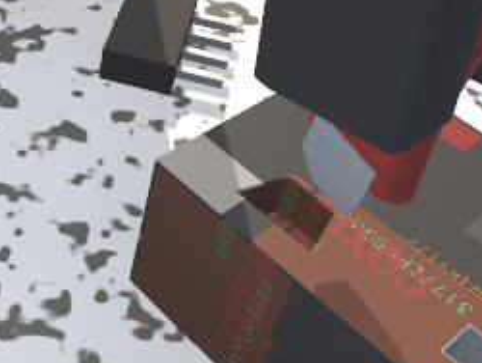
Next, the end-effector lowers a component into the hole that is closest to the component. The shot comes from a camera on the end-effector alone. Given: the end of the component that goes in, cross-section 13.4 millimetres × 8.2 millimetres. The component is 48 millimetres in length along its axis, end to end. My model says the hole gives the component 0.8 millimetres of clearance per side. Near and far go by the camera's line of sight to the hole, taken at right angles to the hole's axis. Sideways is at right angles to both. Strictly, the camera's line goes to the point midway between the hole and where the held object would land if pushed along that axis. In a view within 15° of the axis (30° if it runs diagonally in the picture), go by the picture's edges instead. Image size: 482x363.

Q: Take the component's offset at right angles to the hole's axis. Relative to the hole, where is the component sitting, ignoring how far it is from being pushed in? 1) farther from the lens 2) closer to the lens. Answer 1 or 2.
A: 2

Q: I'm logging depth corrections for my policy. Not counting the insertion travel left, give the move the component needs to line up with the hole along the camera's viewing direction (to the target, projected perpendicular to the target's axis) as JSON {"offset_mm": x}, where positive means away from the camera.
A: {"offset_mm": 2}

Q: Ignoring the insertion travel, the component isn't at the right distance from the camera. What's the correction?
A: Move it farther from the camera.

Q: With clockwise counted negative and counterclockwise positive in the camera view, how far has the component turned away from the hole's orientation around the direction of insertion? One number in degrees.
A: -16°

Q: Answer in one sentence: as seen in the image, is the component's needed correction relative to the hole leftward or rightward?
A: Its needed correction is leftward.

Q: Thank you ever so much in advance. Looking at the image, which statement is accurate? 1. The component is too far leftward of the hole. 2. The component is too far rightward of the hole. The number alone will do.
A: 2

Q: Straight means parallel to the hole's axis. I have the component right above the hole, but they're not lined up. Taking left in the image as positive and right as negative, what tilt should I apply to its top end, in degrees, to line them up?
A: 4°

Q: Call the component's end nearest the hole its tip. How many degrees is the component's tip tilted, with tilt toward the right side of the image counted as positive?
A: -4°
